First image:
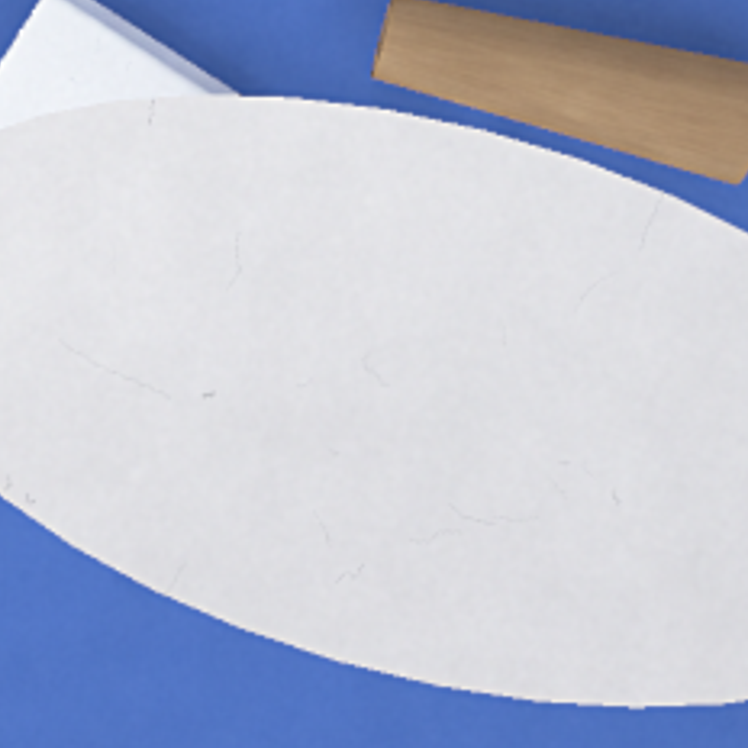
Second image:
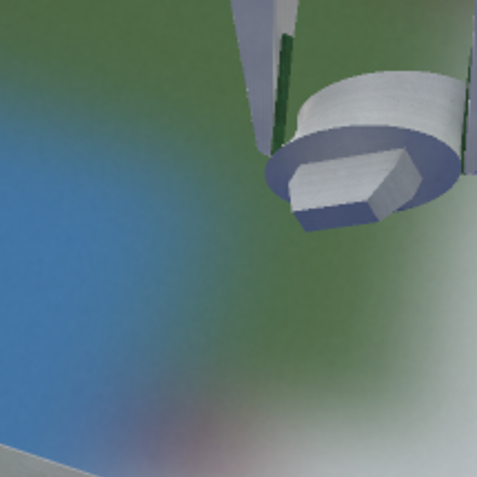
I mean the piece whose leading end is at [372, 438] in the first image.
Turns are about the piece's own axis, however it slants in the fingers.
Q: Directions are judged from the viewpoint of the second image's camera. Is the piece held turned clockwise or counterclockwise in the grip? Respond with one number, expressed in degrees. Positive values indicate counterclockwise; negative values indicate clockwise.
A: +16.1

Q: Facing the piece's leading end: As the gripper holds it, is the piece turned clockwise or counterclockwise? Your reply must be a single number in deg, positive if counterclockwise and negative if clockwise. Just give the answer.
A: +16.1

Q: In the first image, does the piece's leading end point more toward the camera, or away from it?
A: away
